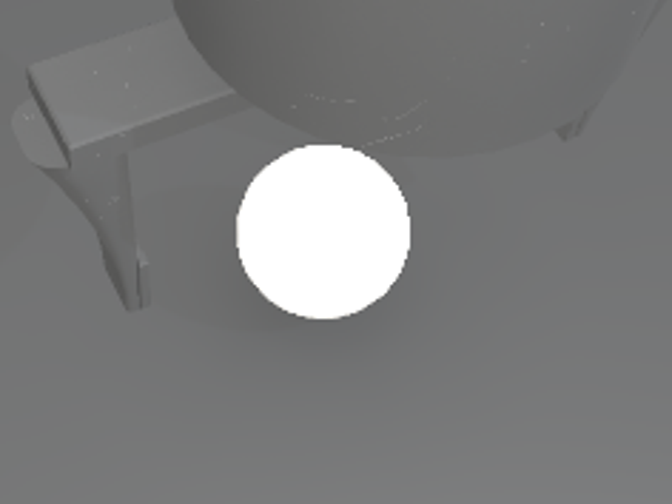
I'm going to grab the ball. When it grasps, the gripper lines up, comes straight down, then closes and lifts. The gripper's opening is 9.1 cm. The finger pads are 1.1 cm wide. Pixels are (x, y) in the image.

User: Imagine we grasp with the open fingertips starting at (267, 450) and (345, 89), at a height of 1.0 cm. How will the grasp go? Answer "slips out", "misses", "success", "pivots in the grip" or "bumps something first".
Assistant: success
